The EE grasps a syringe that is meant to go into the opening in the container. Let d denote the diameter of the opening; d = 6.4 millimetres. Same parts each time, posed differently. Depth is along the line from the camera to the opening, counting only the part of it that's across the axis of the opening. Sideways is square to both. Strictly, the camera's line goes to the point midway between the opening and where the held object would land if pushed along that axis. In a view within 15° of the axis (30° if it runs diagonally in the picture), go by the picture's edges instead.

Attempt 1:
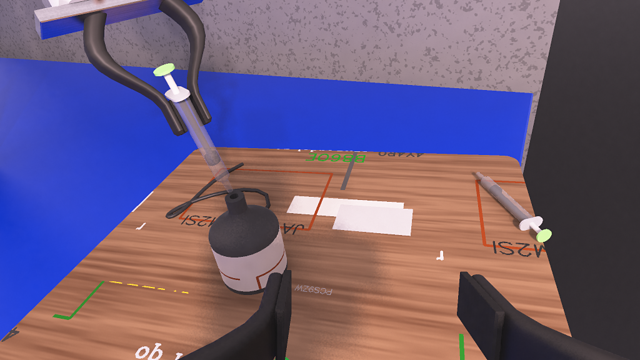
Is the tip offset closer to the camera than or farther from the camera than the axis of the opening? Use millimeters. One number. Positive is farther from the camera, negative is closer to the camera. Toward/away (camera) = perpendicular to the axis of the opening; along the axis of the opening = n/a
6

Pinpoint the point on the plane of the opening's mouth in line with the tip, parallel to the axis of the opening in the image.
[230, 192]

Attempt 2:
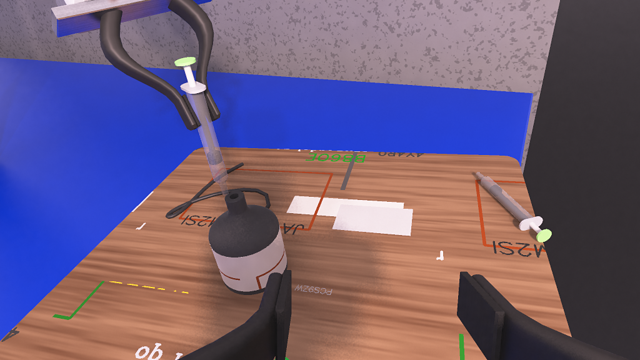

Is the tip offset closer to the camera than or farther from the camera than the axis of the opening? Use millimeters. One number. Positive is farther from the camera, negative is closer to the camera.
4

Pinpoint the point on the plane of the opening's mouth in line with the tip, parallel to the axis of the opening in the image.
[226, 194]

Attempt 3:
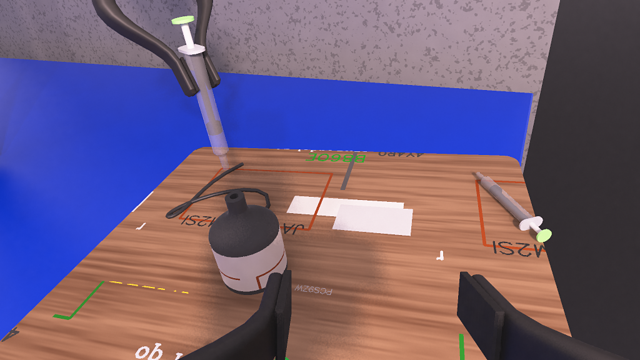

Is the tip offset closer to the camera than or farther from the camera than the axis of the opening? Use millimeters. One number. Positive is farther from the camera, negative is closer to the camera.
0

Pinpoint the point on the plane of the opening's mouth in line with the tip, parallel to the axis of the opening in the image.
[234, 196]

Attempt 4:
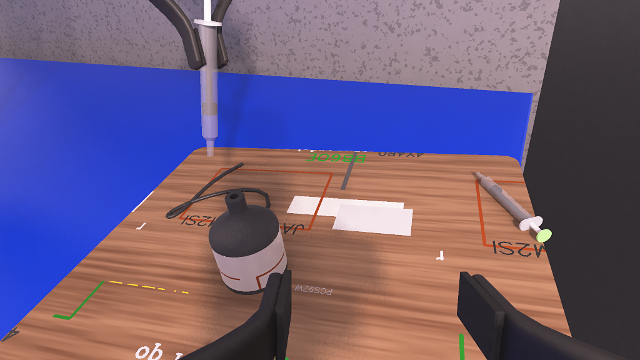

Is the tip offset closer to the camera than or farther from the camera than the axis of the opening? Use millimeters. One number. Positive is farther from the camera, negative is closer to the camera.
-3

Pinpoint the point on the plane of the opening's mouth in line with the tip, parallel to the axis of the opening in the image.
[224, 201]

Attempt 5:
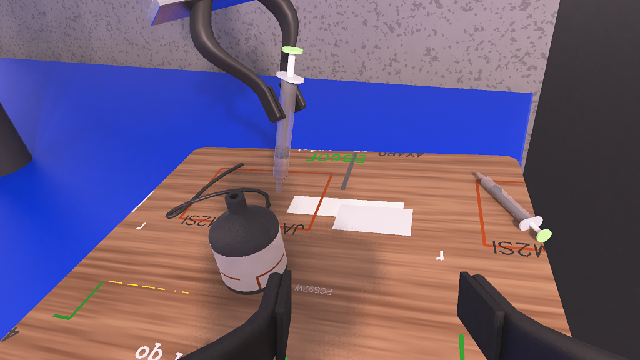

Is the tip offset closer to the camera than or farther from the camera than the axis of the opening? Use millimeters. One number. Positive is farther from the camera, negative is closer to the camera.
-12

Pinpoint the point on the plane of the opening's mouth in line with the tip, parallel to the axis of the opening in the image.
[279, 195]

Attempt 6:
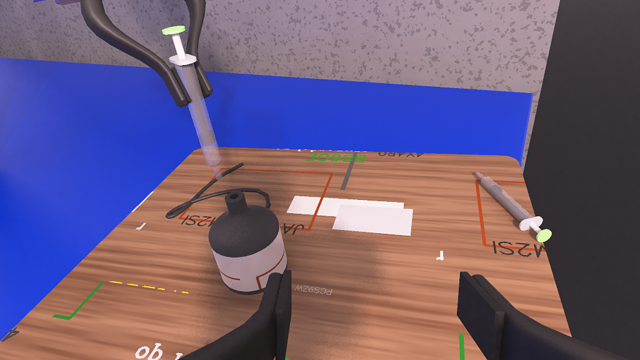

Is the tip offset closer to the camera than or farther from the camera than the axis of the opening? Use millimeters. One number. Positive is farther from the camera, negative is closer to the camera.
-4

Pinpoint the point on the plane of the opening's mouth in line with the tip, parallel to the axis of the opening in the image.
[226, 202]

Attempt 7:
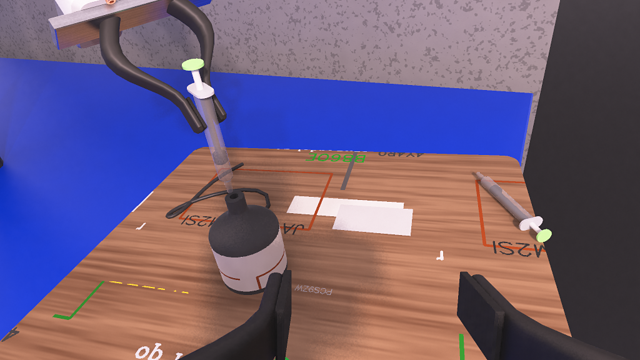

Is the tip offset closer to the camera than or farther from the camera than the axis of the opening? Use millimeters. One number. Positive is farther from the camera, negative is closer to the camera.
4

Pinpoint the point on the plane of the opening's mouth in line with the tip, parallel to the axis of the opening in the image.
[231, 193]

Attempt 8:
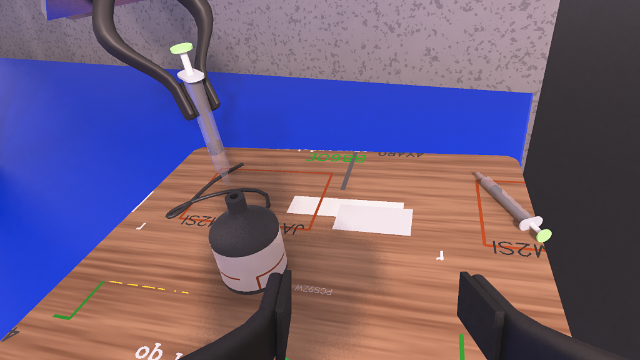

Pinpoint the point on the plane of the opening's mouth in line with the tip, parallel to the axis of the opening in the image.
[231, 196]
